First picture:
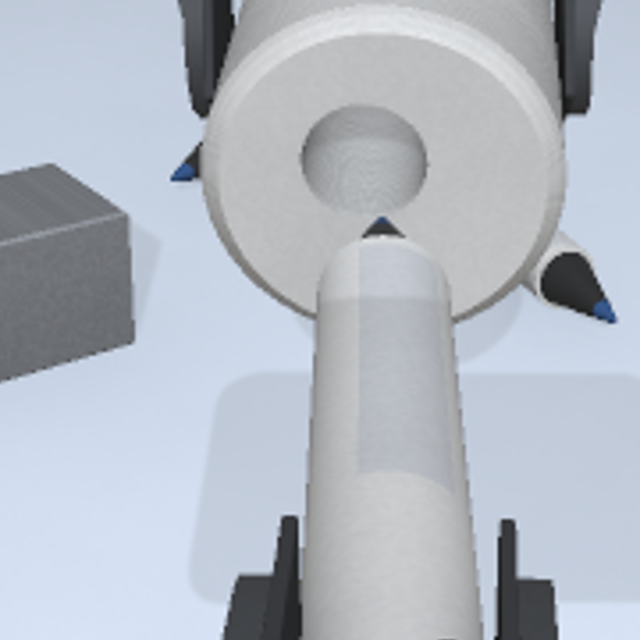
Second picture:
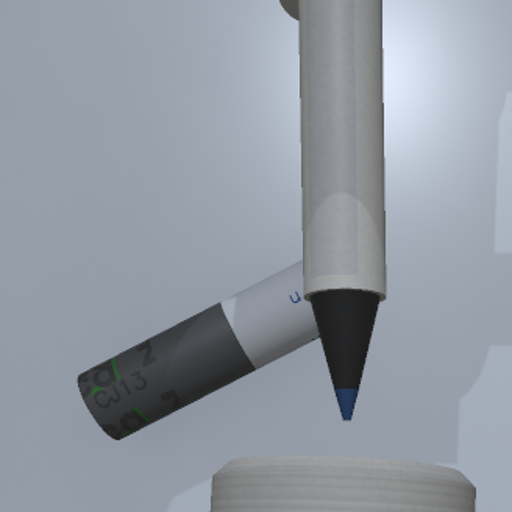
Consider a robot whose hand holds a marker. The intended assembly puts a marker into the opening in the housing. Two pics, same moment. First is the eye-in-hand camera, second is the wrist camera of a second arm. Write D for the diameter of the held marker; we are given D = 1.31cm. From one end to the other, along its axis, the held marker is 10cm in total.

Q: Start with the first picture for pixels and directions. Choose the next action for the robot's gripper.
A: Tilt the marker's back end 2° left and 6° farther from the camera, pivoting on its leading end. Shift the marker 3 mm left and 3 mm closer to the camera. Then guide it straight in.
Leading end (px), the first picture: x=381, y=222
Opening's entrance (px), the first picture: x=364, y=162
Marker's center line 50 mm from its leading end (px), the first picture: x=387, y=448
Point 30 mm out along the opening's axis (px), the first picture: x=348, y=299
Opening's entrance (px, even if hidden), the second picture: x=358, y=468
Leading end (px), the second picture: x=347, y=420
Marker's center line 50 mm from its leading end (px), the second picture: x=341, y=101
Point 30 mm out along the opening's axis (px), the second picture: x=366, y=278
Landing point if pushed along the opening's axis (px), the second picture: x=344, y=470
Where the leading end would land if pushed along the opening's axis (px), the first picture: x=385, y=188
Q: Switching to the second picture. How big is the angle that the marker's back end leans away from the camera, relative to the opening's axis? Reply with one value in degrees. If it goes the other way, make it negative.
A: -5
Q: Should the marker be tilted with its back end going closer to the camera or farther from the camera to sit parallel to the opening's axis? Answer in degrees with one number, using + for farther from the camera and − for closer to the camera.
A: 5
